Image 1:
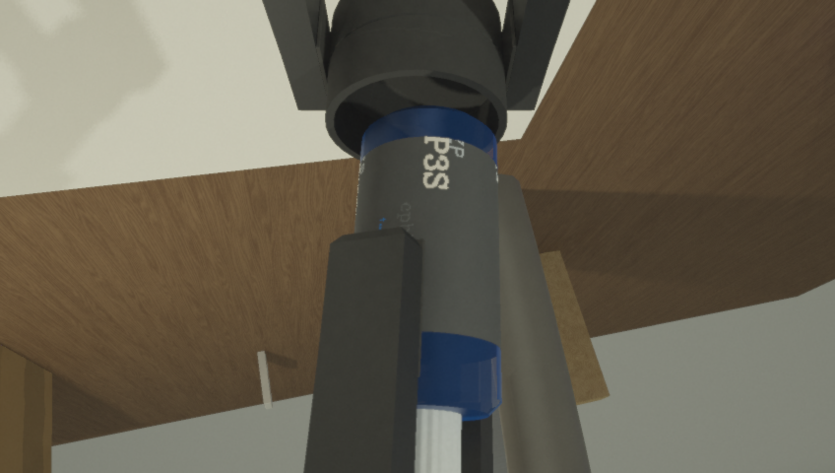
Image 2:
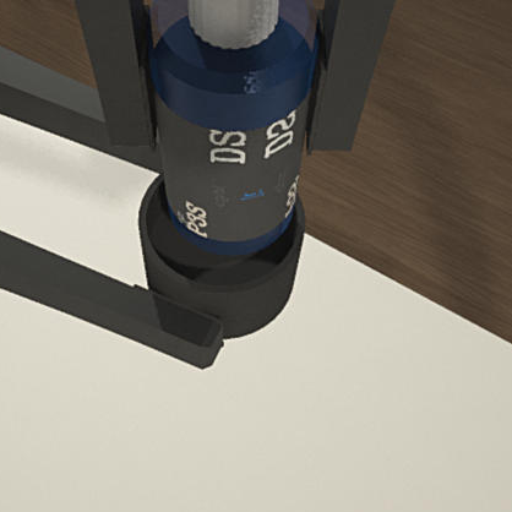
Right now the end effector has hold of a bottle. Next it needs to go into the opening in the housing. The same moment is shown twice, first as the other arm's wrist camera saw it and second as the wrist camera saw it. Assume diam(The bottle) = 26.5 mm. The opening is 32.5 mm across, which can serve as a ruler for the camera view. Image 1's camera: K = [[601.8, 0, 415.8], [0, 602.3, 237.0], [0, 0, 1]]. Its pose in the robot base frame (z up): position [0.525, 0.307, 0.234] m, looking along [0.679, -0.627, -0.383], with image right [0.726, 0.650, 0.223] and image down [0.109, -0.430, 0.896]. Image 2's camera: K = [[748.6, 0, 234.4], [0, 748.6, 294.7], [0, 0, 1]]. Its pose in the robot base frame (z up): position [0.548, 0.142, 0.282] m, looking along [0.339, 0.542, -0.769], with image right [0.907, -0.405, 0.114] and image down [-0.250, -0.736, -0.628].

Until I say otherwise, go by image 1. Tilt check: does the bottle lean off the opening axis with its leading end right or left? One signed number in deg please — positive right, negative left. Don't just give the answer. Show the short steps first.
Leading end at (429,138)
50 mm back along its center line: (421,397)
If it were straight, that would be at (432,398)
The difference has a component of 10.7 px left
At about 6.02 px/mm, that's 10.7 / 6.02 = 1.8 mm
Its rear end leans asin(1.8 / 50) = 2° that way, so its leading end points right
Final answer: +2
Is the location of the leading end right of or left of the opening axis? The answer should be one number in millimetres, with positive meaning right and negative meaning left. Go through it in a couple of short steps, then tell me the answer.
Leading end at (429,138), opening at (416,127)
Gap along the axis ≈ 2.1 mm
Pushed straight in, it lands at (429,129)
Its miss has a component of 13.1 px right
Scale that way ≈ 5.04 px/mm
Offset = 13.1 / 5.04 = 2.6 mm
Final answer: +2.6
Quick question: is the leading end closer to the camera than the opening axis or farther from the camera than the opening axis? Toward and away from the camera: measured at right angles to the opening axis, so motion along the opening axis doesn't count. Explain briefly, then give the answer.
Image 1: leading end at (429,138), opening at (416,127)
Image 2: leading end at (231,205), opening at (222,218)
Let g be the gap along the axis, d the offset away from image 1's camera, and s the offset to the right in image 1
s ≈ 2.6 mm
In image 1 it looks 2.2 mm out along the axis: 0.84 g + 0.54 d - 0.01 s = 2.2
In image 2 it looks 1.8 mm across the axis (right is positive): 0.92 d + 0.39 s = 1.8
Solving: g = 2.1 mm, d = 0.9 mm
Final answer: farther
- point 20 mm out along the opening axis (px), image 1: (416,219)
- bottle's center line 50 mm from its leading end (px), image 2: (233,28)
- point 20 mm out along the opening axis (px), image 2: (223,160)
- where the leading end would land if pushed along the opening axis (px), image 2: (230,210)
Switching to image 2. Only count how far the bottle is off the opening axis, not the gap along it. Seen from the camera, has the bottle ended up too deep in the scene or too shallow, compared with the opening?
Too deep
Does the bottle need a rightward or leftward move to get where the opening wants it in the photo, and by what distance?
Leftward, 1.8 mm
